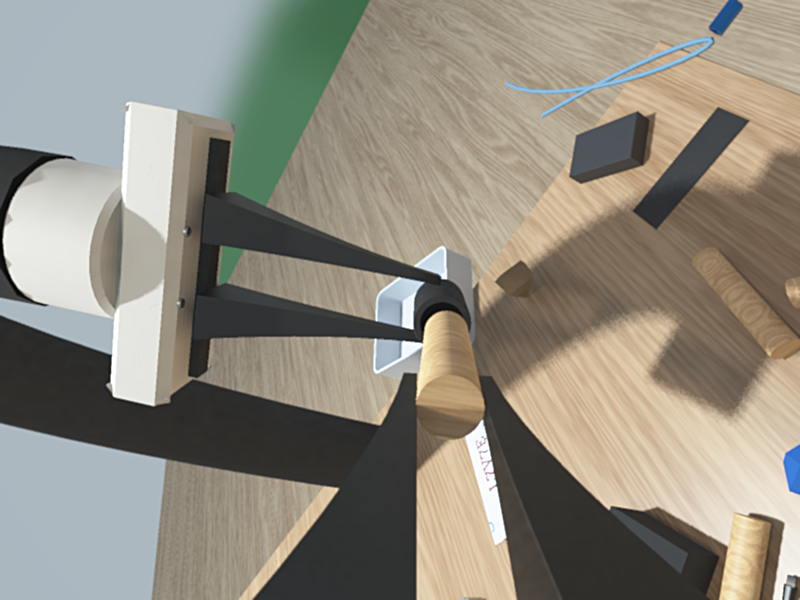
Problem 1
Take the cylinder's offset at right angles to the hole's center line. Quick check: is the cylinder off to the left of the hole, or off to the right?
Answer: It's off to the right.
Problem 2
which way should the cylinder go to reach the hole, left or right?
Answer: left
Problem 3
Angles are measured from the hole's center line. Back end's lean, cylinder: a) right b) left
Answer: b
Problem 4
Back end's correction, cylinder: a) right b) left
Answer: a
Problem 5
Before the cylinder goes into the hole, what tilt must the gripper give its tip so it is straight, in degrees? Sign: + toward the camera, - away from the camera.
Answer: +4°
